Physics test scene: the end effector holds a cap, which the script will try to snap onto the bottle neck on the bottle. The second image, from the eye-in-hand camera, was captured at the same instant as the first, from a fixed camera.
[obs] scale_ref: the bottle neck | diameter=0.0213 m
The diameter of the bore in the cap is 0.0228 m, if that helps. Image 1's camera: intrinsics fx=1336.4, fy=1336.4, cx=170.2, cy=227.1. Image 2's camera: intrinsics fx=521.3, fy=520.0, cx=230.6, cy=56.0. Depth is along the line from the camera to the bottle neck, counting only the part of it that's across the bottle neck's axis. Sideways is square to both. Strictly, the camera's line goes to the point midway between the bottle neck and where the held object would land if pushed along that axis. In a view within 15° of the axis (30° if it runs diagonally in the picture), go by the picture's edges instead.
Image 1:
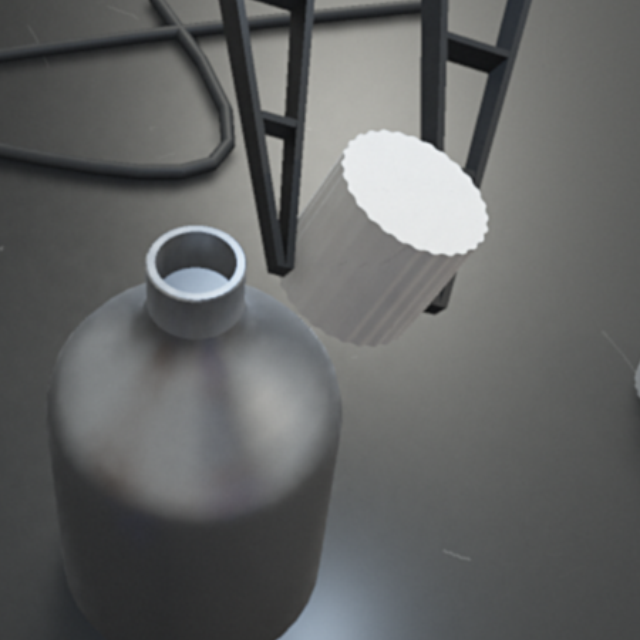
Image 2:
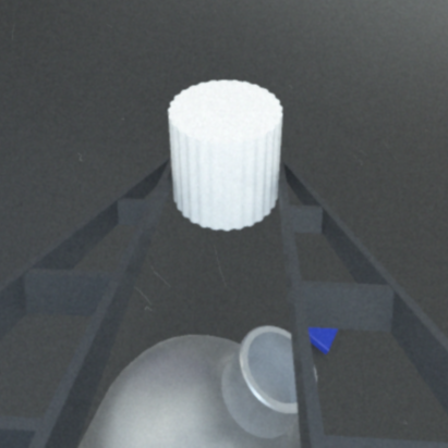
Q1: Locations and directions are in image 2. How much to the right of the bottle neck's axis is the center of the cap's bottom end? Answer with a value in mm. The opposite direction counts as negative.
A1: -35.1
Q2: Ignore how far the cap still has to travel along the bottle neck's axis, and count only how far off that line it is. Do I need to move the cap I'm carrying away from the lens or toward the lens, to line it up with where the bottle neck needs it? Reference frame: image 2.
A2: I need to move it toward the lens.
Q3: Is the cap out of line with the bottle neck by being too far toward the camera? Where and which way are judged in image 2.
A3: No
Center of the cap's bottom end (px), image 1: [344, 284]
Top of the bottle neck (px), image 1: [196, 261]
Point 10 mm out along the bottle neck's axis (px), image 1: [196, 229]
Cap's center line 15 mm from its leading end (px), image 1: [383, 233]
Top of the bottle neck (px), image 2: [279, 365]
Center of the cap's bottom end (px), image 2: [225, 190]
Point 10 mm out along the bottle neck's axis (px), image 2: [296, 343]
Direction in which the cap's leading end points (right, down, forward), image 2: [0.00, 0.88, 0.47]
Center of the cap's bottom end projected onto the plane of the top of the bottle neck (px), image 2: [194, 247]
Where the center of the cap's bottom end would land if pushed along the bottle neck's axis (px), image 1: [333, 363]
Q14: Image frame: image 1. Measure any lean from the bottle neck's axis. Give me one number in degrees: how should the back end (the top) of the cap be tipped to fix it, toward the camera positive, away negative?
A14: +2°
